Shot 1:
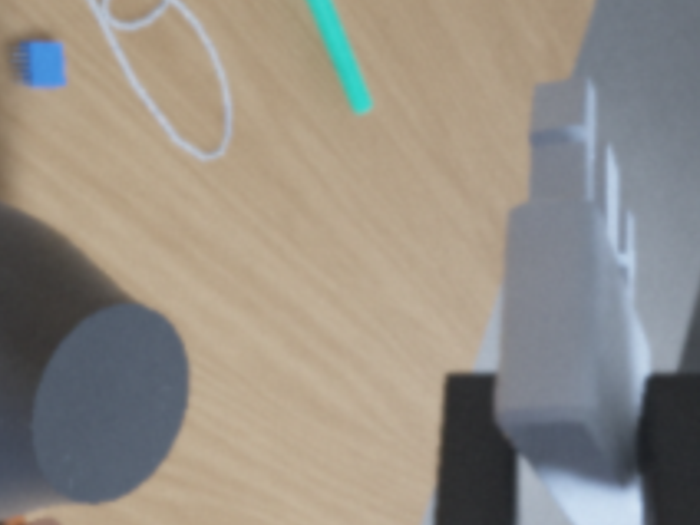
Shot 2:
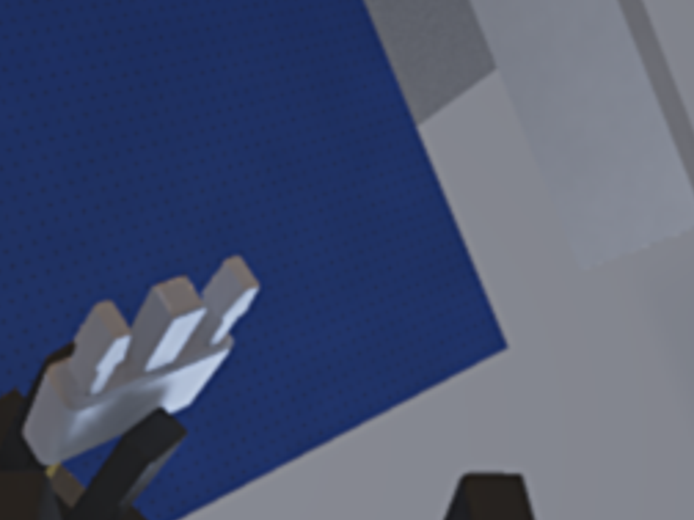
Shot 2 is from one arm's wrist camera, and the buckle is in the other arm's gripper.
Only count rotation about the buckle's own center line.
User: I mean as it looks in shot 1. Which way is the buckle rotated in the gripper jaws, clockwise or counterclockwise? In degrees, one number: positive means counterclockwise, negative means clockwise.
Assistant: 14
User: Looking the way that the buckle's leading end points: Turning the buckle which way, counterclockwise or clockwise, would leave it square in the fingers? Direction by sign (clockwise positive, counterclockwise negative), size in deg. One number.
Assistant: 14
